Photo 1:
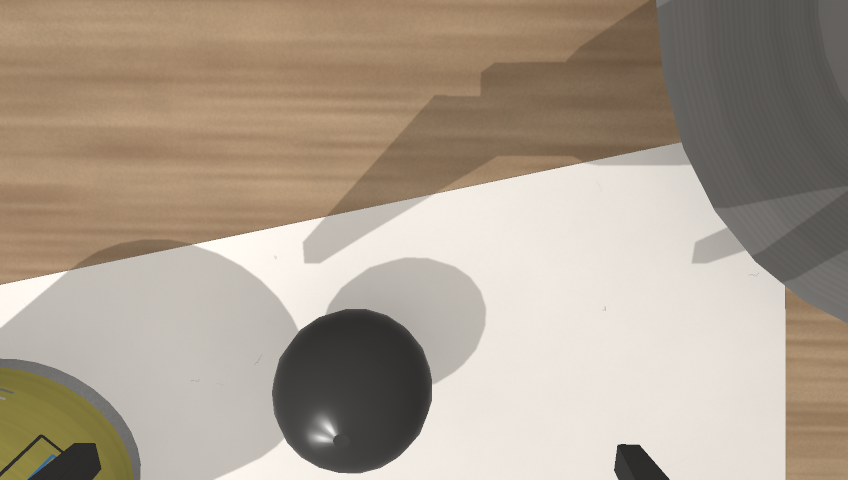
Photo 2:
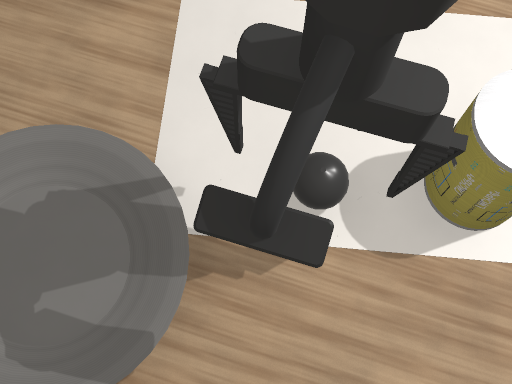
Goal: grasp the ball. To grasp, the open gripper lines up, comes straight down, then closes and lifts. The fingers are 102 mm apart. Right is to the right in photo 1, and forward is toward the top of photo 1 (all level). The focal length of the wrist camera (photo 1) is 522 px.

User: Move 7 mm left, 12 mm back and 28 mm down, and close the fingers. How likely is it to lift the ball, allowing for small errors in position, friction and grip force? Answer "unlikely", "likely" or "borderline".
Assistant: borderline

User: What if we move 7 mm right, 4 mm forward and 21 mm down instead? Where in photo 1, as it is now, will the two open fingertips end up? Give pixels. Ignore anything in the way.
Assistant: (179, 378) and (615, 378)

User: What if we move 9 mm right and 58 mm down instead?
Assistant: (243, 322) and (581, 322)
